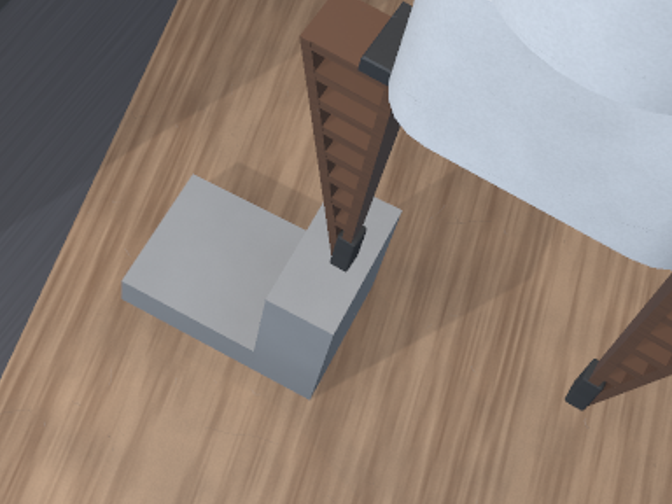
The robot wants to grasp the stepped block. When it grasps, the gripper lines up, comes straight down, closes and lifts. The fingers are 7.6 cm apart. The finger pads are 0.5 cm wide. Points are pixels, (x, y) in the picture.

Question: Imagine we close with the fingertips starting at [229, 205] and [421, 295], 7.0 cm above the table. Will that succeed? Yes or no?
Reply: No
